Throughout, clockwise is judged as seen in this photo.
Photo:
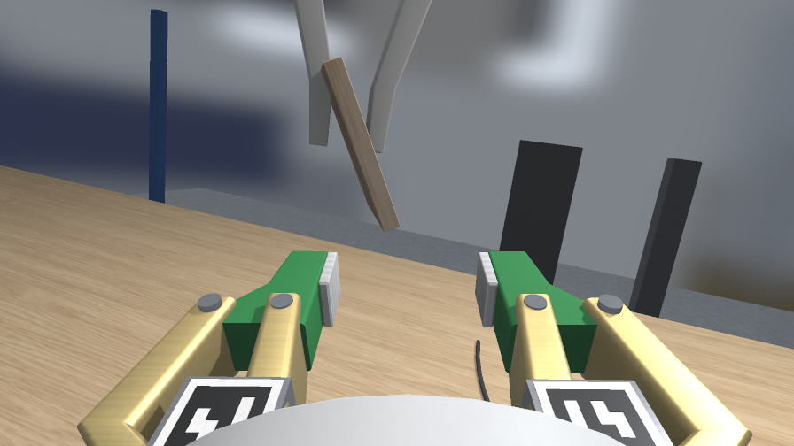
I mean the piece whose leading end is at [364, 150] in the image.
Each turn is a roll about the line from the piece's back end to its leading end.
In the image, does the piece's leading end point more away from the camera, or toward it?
toward
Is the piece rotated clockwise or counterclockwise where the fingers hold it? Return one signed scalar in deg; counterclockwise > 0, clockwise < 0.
27
